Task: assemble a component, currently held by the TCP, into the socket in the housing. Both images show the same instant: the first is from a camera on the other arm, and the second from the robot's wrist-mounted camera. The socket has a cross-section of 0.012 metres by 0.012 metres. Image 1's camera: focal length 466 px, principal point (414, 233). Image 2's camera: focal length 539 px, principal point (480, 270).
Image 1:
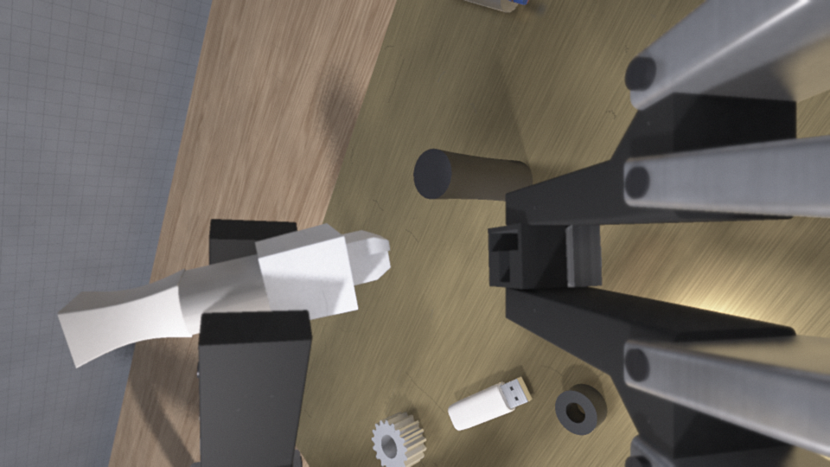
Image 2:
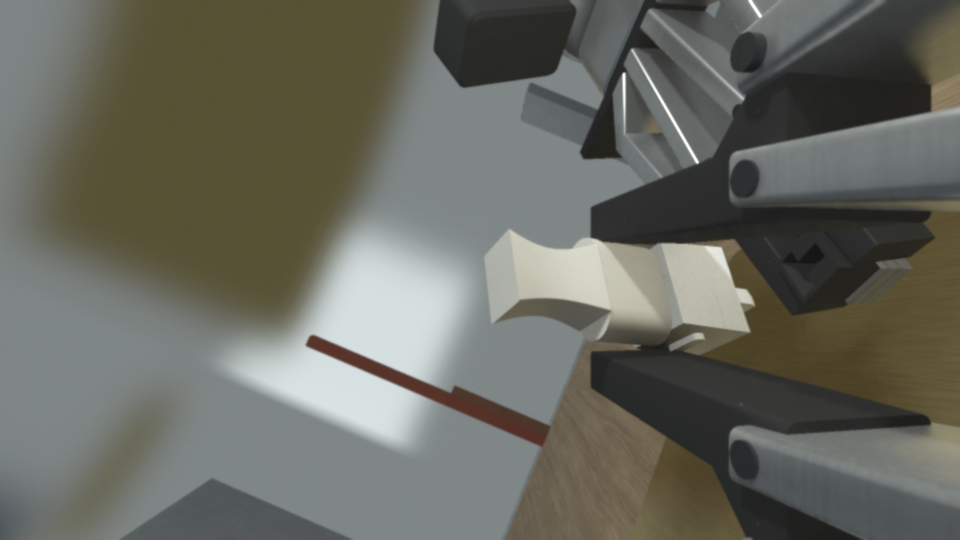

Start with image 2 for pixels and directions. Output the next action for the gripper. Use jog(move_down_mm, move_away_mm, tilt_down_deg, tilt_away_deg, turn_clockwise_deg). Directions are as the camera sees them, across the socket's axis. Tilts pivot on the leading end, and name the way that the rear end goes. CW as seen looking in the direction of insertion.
jog(-10.9, 7.0, 6, 12, -13)
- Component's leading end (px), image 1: (386, 252)
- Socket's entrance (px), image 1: (504, 256)
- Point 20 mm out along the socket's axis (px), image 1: (425, 257)
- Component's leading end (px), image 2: (741, 307)
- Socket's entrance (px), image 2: (805, 264)
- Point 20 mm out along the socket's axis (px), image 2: (738, 263)
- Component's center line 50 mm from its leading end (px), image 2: (564, 285)
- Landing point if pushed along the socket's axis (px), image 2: (828, 307)
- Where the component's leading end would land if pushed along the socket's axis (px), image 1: (477, 251)
